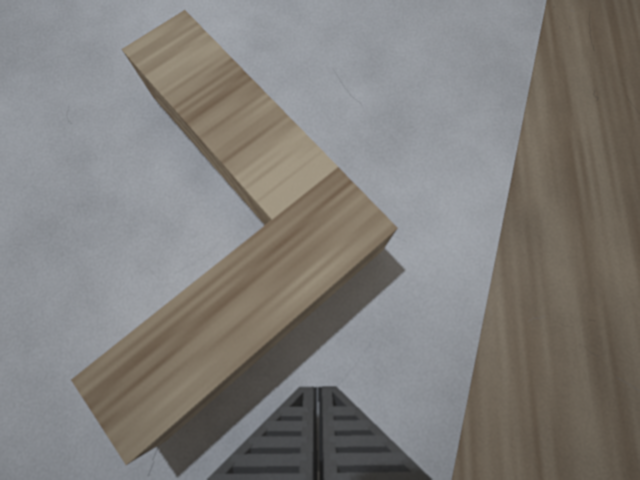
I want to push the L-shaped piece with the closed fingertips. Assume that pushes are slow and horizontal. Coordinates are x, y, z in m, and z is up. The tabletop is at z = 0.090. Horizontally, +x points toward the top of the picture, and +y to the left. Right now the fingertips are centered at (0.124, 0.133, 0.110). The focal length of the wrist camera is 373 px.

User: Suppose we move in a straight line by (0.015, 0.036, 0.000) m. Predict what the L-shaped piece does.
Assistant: It slides, and turns clockwise by about 15° (seen from above).

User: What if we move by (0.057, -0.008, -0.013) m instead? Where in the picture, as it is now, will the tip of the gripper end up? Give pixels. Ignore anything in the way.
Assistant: (342, 209)
